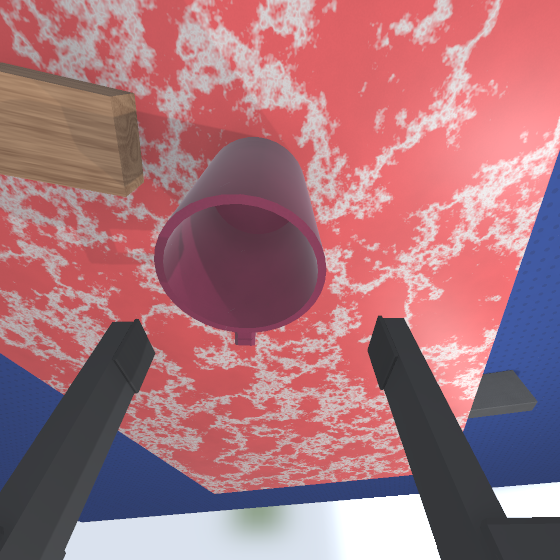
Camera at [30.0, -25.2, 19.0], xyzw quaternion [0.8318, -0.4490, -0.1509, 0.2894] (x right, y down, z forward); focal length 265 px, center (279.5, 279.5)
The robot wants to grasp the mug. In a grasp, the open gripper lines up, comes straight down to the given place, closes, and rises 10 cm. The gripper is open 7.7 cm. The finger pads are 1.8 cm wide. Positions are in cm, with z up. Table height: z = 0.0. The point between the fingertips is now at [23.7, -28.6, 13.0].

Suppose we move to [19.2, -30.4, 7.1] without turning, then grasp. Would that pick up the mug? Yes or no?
Yes
